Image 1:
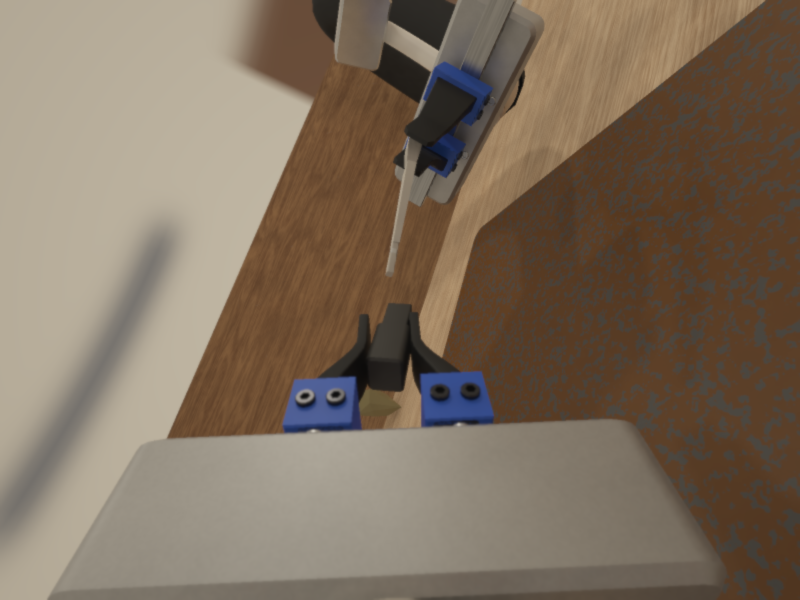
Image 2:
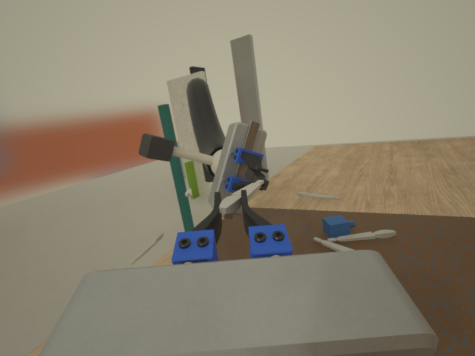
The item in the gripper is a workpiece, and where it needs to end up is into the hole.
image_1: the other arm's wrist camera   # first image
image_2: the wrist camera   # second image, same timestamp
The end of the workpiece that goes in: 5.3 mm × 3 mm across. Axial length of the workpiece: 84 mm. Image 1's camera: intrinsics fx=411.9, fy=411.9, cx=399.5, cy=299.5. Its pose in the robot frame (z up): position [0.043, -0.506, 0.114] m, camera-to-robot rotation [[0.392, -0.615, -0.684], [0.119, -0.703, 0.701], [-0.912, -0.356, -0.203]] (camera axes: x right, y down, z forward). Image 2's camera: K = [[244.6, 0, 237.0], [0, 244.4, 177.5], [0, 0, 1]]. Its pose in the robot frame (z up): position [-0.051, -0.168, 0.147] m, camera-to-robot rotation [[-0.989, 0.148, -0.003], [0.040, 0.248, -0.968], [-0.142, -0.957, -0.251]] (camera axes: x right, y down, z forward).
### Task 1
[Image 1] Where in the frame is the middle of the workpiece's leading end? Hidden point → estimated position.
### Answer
[389, 274]
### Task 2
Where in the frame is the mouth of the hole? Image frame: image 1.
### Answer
[400, 315]
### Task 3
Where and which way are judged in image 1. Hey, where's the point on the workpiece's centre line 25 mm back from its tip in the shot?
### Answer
[398, 224]
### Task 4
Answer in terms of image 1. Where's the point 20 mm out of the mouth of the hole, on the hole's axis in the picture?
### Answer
[406, 289]
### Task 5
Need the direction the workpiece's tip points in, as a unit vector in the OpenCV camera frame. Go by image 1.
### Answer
[-0.16, 0.92, -0.37]
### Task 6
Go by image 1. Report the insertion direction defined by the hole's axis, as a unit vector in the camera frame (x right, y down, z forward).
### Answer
[-0.15, 0.54, -0.83]
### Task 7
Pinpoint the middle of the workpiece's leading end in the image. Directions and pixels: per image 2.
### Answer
[261, 181]
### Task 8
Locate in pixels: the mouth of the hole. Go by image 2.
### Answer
[262, 184]
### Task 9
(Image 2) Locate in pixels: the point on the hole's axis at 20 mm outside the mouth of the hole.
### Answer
[269, 192]
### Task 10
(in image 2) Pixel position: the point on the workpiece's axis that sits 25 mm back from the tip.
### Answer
[252, 187]
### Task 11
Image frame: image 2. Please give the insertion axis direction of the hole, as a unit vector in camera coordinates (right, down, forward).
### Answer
[-0.23, -0.32, 0.92]
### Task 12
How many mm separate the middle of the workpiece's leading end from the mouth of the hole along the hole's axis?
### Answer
16 mm
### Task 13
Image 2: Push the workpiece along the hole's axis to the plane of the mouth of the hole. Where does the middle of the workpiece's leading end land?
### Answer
[255, 175]
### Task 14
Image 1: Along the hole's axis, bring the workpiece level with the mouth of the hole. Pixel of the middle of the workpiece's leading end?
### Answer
[382, 293]
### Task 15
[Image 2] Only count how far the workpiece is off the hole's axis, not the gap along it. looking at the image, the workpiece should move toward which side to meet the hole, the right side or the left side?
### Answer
the right side
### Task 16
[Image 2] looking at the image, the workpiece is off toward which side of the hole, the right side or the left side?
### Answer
the left side
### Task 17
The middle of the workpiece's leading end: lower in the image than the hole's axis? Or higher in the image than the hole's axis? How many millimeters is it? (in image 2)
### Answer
10 mm higher
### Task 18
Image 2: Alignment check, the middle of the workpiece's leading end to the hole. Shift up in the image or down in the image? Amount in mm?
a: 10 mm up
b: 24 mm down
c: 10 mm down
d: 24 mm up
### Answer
c
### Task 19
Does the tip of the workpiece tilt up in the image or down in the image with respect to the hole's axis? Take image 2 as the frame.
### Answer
down
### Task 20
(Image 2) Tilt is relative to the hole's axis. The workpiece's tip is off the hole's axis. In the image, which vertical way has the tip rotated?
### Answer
Down
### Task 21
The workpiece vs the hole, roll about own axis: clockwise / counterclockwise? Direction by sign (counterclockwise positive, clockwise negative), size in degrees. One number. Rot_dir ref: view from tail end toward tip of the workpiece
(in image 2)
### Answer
19
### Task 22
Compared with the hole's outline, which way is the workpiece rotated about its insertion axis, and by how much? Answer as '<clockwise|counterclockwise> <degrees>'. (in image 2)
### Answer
counterclockwise 19
